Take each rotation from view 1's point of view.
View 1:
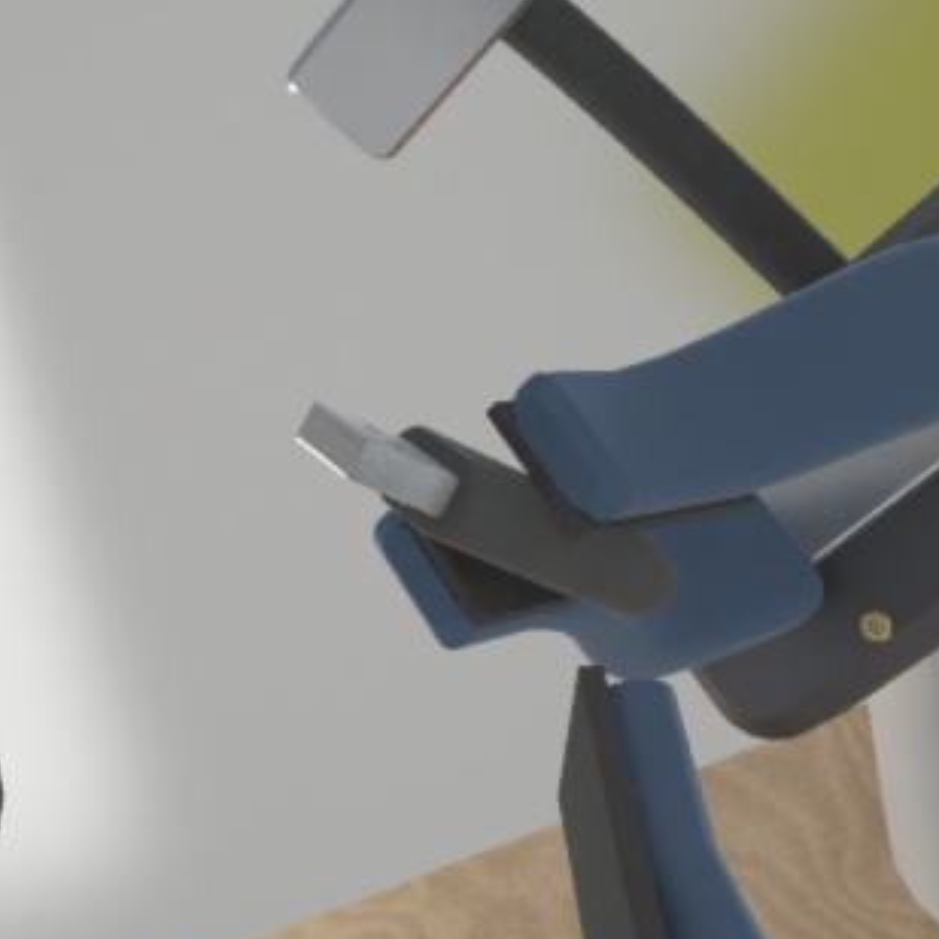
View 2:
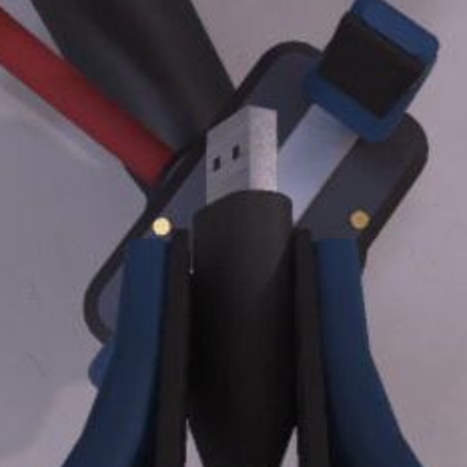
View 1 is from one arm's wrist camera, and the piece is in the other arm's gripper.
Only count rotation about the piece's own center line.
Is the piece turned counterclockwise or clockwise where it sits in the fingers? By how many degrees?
counterclockwise, 29°

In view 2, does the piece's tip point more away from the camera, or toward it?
away
